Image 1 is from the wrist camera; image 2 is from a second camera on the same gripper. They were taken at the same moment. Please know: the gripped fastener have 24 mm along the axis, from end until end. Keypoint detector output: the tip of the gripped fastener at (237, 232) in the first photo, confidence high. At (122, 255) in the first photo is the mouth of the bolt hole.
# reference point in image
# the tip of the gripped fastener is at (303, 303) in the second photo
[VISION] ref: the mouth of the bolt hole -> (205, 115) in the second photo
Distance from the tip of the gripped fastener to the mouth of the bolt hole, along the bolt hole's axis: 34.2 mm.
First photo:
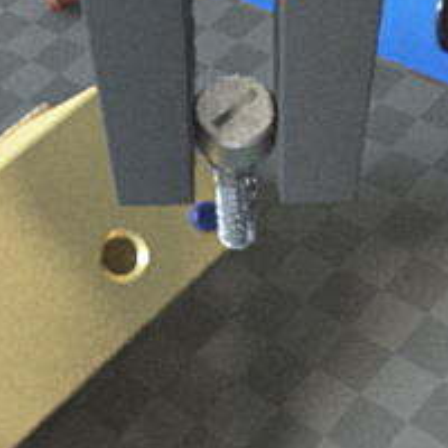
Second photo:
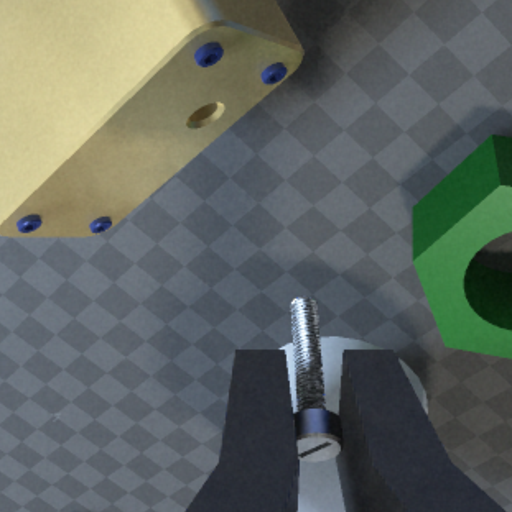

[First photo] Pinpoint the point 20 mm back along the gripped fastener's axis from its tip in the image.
(235, 131)
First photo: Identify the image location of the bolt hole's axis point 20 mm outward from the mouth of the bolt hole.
(184, 243)
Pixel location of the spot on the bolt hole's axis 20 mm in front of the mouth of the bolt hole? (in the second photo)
(261, 222)
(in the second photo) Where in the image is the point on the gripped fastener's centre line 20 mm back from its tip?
(312, 422)
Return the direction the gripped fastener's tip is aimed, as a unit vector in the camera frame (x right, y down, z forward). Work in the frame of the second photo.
[0.00, -0.78, 0.63]
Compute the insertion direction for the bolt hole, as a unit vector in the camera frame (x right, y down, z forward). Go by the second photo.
[-0.43, -0.87, 0.25]
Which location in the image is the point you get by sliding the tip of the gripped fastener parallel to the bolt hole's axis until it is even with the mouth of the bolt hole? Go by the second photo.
(205, 116)
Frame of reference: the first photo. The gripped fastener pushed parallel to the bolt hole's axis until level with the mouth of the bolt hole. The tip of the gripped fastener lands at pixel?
(122, 255)
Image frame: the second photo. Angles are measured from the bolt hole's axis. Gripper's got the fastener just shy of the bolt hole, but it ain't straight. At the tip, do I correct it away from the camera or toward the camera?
Toward
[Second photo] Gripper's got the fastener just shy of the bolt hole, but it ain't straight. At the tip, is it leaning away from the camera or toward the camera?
Away
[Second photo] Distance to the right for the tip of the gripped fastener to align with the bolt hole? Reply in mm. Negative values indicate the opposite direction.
0.0
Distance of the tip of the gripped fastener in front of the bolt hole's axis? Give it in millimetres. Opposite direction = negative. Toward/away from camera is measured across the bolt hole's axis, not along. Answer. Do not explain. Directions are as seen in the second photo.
0.0
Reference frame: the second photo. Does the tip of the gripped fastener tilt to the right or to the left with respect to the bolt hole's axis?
Right
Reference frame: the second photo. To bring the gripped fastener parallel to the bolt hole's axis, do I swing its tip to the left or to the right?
Left
